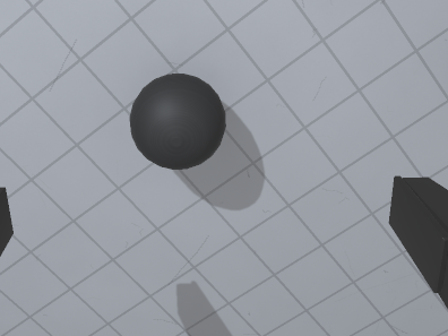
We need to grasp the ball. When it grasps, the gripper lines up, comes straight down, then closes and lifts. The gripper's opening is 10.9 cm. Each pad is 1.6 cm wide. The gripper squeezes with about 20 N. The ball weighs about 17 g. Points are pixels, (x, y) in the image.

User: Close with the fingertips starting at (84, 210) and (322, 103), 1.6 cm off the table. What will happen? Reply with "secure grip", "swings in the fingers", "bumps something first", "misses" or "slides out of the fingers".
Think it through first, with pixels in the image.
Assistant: Way in: clear.
The fingers overlap it by 1.7 cm from their tips.
They meet a corner or a slope.
That's too steep for friction to hold.
Answer: slides out of the fingers
